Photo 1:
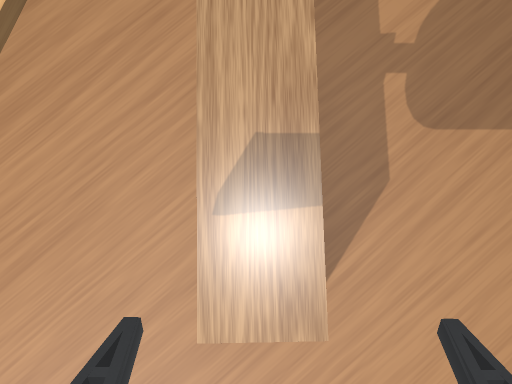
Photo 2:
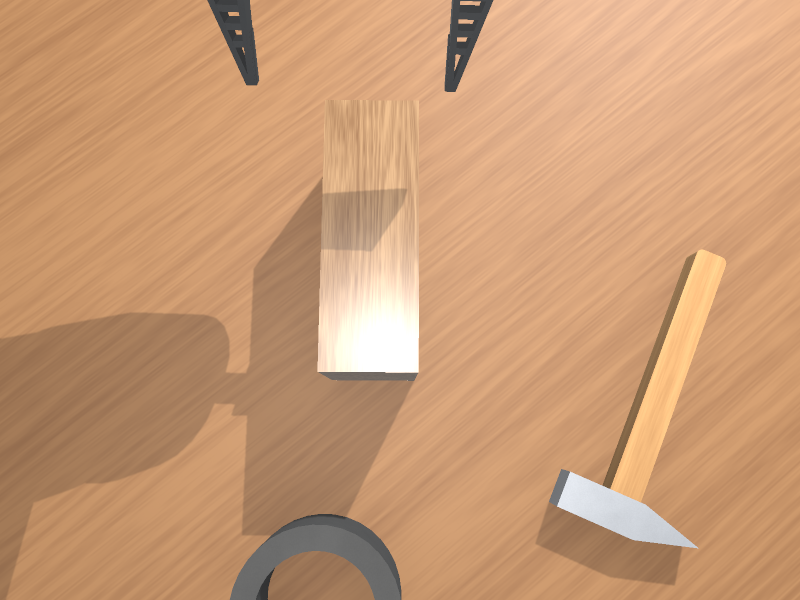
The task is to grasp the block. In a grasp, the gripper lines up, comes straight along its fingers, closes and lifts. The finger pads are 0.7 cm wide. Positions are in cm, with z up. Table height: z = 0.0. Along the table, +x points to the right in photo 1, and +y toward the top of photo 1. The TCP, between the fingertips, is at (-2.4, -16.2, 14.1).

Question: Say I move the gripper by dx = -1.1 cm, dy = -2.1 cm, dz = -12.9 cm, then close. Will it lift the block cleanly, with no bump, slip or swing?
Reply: No.

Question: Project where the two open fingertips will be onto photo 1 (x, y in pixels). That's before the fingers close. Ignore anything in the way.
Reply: (178, 326) and (342, 327)

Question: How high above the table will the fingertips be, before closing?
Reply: 1.1 cm
